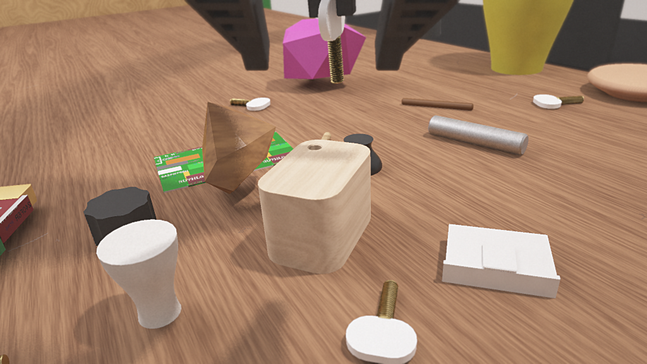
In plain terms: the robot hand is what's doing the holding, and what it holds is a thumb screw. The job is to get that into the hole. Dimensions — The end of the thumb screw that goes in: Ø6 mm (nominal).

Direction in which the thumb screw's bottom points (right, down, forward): [0.10, 0.86, 0.50]
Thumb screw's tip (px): (337, 81)
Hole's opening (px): (315, 146)

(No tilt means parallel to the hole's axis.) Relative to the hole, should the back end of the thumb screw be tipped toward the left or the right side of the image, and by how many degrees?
Toward the right side, 2 degrees

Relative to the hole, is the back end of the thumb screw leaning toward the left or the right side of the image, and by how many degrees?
Toward the left side, 2 degrees
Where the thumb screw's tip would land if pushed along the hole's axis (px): (340, 146)
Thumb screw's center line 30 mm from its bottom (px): (331, 8)
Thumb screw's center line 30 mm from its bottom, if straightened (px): (334, 8)

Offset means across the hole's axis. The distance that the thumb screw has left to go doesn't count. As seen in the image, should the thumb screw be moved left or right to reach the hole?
Left

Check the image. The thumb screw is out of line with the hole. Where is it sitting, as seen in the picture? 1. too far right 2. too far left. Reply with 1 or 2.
1
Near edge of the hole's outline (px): (315, 149)
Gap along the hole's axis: 30.9 mm
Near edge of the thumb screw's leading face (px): (337, 83)
